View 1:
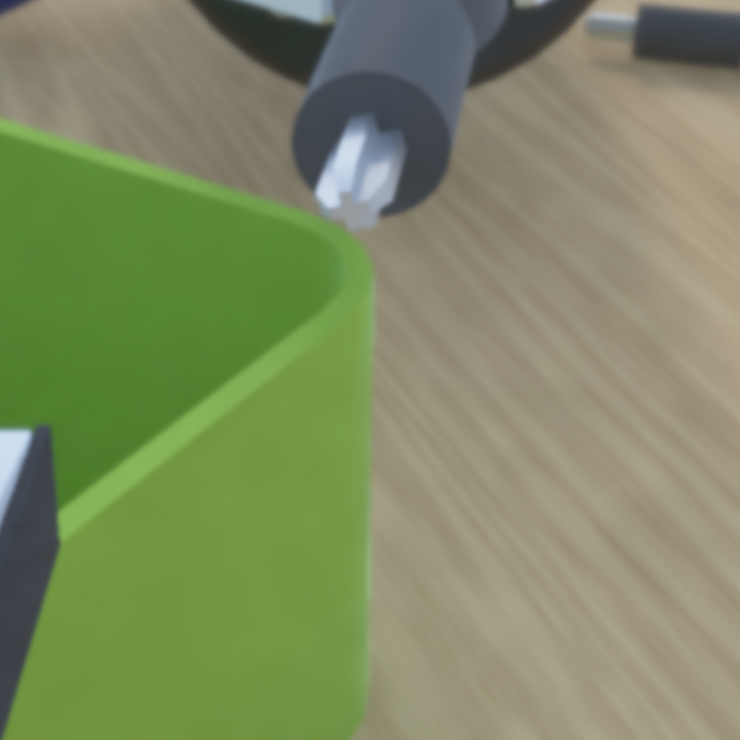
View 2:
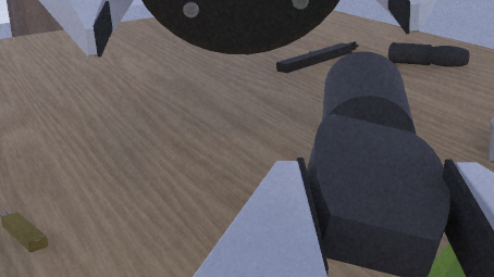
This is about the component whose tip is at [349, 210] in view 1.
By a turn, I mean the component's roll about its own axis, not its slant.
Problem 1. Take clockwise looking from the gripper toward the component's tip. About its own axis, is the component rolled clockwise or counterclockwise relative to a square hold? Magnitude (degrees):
Clockwise, 11°

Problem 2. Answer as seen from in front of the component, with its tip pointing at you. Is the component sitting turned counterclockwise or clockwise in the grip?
Counterclockwise
